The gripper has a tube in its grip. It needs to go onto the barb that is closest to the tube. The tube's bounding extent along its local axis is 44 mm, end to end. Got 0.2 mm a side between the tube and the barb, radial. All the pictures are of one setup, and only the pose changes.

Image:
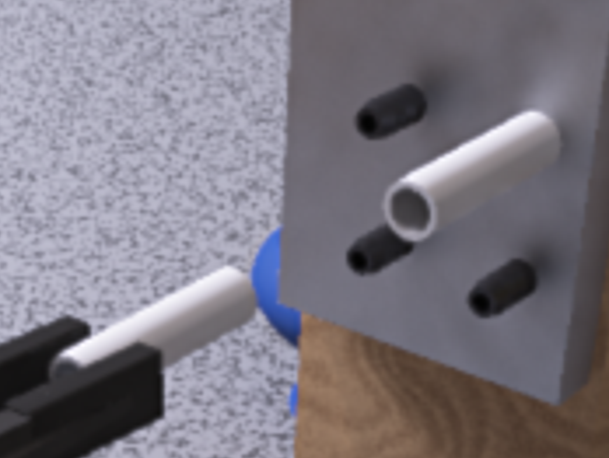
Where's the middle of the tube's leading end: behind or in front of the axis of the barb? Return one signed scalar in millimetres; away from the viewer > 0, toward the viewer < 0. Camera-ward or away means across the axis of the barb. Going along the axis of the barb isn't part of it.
-5
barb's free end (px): (358, 260)
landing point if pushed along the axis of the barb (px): (361, 225)
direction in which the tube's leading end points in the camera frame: [0.65, -0.43, 0.63]

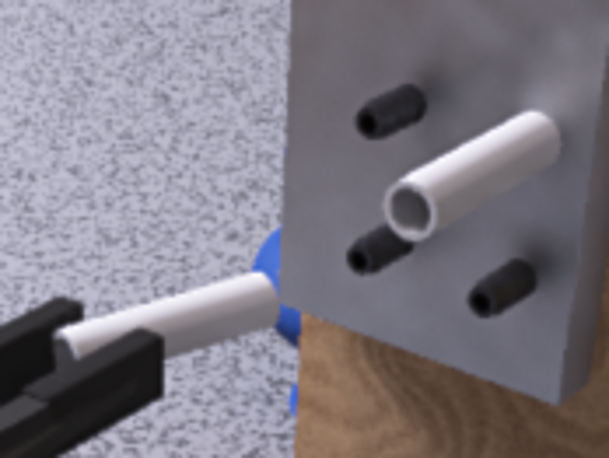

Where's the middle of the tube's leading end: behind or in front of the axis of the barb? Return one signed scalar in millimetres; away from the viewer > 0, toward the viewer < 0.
1
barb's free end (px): (358, 260)
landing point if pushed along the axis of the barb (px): (350, 251)
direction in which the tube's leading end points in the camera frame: [0.84, -0.31, 0.45]

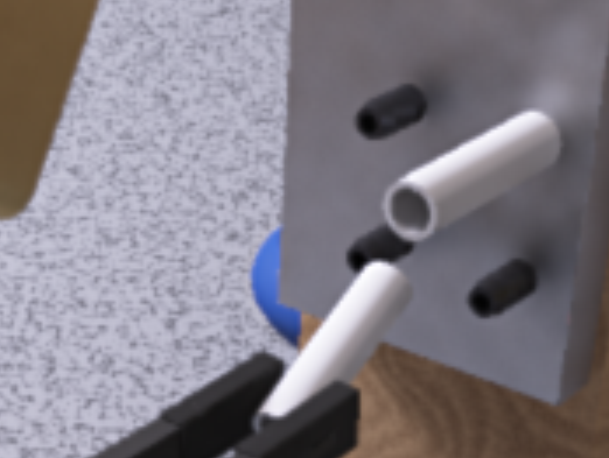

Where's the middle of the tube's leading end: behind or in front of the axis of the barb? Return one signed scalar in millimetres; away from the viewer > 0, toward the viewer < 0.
-6
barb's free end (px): (358, 260)
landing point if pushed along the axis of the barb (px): (395, 279)
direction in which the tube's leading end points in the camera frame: [0.52, -0.72, 0.46]
